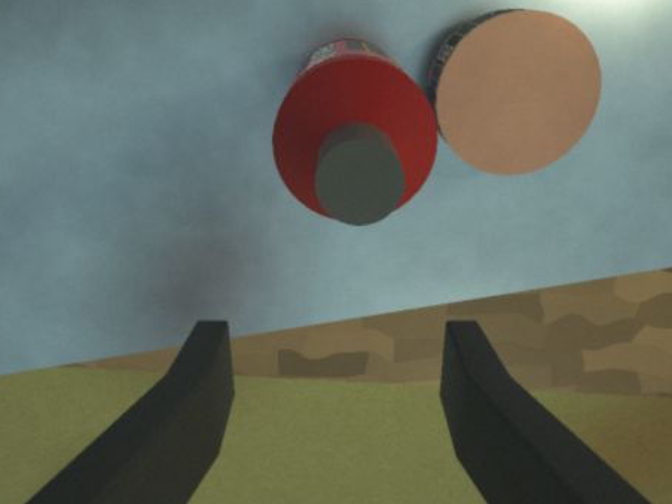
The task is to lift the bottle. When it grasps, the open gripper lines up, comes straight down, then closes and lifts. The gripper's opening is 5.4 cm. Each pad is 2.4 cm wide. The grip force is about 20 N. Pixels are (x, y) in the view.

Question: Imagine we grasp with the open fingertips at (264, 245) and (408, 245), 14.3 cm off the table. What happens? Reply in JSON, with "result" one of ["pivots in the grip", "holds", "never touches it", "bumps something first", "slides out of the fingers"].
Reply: {"result": "never touches it"}
